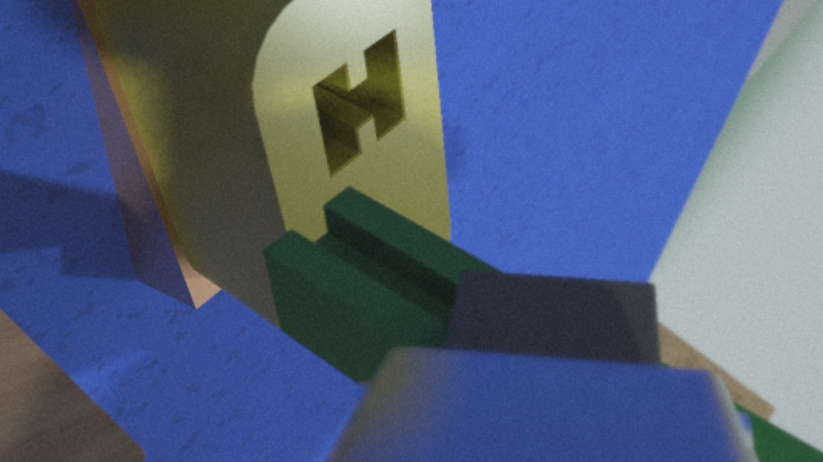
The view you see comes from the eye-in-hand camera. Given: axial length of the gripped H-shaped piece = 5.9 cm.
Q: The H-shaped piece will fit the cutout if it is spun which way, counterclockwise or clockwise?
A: counterclockwise
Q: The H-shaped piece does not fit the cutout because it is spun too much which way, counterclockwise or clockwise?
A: clockwise
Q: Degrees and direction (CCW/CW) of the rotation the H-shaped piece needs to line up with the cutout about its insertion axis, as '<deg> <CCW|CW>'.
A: 3 CCW
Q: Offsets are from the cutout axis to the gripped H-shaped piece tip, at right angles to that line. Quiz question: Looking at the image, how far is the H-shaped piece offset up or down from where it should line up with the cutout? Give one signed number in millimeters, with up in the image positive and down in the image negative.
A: -19.9 mm
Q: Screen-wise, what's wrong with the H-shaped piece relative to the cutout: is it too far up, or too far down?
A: It's too far down on the screen.
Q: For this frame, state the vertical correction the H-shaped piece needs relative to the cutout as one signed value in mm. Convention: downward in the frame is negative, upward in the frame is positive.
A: +19.9 mm
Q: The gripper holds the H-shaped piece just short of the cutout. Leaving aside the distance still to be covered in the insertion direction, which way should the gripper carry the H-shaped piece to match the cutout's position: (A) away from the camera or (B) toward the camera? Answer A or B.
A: A
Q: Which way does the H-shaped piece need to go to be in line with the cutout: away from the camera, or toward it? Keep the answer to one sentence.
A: It needs to go away from the camera.
